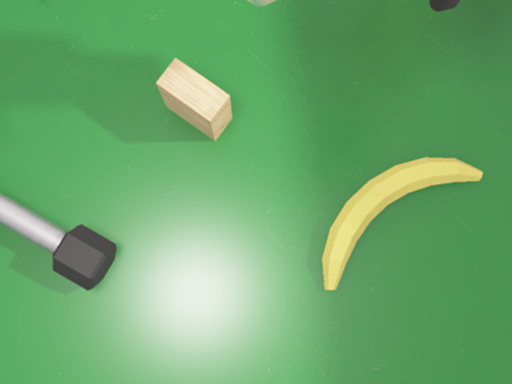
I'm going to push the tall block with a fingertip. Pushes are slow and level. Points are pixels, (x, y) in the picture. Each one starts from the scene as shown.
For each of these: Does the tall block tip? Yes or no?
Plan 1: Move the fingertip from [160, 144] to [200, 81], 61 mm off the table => Yes
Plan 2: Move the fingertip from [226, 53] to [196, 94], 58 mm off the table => Yes
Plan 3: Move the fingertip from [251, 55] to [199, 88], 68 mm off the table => Yes
